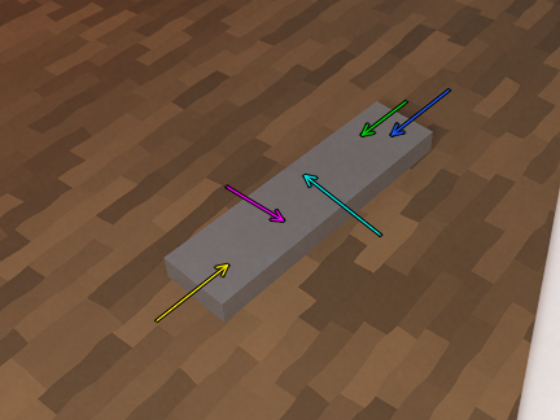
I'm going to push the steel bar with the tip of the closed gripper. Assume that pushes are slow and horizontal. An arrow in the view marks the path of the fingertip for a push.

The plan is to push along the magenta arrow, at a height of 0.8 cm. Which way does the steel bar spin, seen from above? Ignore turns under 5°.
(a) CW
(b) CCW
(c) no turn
b
